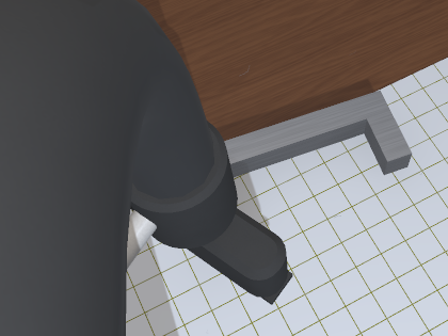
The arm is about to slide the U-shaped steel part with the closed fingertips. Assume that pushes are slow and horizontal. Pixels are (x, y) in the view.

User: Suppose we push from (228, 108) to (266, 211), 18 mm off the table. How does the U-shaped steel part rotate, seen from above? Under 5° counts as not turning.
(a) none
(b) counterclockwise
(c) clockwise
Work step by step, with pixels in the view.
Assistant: In the view, it goes mostly down.
The center of mass is at (296, 149).
The push's line passes left of the center of mass.
Pushing down, left of the center of mass, turns it counterclockwise.
Answer: b
